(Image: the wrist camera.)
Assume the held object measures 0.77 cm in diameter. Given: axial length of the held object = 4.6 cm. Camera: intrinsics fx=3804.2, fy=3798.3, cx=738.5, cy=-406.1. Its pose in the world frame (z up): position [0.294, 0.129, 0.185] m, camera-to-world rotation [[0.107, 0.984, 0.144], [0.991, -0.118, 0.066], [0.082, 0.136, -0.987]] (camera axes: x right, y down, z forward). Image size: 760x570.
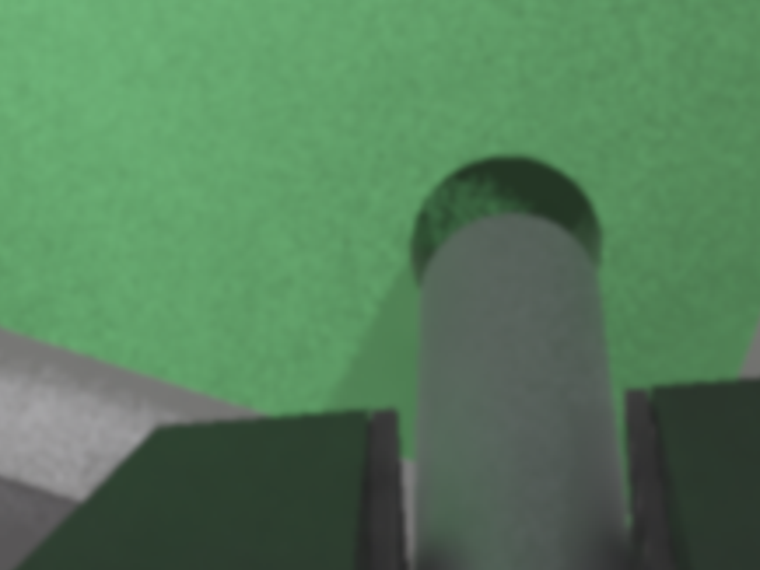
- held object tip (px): (510, 301)
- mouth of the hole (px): (506, 248)
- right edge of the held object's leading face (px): (600, 294)
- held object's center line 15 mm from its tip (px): (516, 427)
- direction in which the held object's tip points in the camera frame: [-0.07, -0.14, 0.99]
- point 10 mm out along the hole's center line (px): (511, 322)
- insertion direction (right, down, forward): [-0.08, -0.14, 0.99]
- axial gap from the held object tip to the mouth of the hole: 7.2 mm
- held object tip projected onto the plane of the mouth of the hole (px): (506, 249)
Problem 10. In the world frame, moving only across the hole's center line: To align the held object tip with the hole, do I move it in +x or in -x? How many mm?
0.0 mm
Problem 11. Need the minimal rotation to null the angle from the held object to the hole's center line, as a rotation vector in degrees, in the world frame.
[0, 0, 0]
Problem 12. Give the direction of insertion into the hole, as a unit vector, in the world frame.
[0.00, 0.00, -1.00]
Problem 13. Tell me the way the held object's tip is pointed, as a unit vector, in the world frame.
[0.00, 0.01, -1.00]
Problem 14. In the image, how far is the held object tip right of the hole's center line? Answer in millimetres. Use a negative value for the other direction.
0.0
